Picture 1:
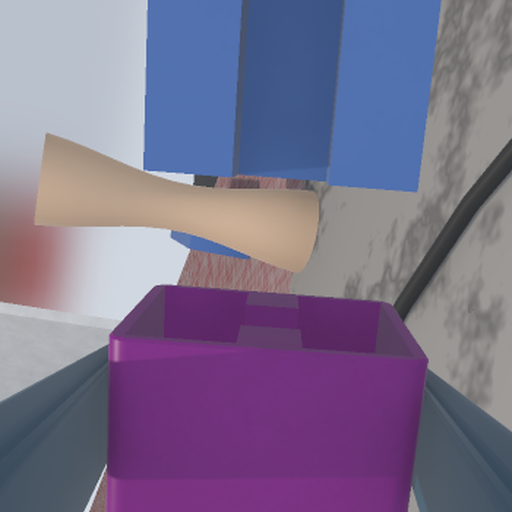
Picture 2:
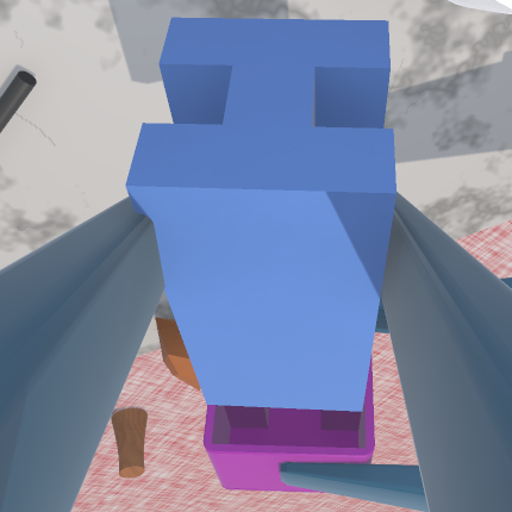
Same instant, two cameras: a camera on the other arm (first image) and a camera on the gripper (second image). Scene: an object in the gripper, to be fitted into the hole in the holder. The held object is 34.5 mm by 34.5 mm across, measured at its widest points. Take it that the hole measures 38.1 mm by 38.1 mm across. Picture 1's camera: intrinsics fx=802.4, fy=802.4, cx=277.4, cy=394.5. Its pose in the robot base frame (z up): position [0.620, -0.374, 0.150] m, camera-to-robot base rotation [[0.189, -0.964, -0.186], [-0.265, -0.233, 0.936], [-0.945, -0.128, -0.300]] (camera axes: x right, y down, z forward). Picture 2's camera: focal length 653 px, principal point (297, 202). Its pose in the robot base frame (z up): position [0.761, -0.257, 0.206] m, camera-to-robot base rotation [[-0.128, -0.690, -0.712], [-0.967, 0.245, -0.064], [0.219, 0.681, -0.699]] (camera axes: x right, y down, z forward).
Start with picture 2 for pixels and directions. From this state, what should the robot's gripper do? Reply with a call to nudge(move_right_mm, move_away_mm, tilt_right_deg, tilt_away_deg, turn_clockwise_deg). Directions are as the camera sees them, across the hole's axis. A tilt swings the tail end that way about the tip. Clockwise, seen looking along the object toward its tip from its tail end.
nudge(0.0, -0.1, 0, 0, -1)
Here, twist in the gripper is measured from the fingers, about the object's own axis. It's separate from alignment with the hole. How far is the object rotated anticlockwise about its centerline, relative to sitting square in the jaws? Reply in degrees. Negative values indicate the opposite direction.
0
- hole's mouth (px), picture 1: (271, 316)
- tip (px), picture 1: (283, 176)
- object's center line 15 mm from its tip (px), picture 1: (291, 66)
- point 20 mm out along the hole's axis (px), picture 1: (281, 182)
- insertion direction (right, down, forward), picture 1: [-0.08, 0.95, 0.30]
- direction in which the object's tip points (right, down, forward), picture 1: [-0.08, 0.95, 0.30]
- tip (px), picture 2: (288, 336)
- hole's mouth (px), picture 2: (291, 372)
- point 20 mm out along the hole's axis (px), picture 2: (289, 338)
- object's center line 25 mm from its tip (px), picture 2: (284, 283)
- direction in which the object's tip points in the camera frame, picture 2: [0.02, 0.61, 0.80]
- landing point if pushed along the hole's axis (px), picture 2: (291, 371)
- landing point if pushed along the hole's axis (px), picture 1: (272, 316)
